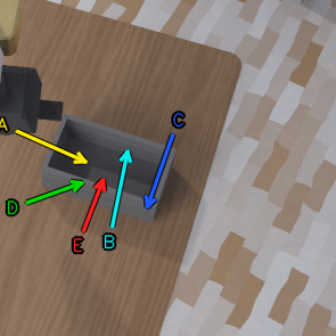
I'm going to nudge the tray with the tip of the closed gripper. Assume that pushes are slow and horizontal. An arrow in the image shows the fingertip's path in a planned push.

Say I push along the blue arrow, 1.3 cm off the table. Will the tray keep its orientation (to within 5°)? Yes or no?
No
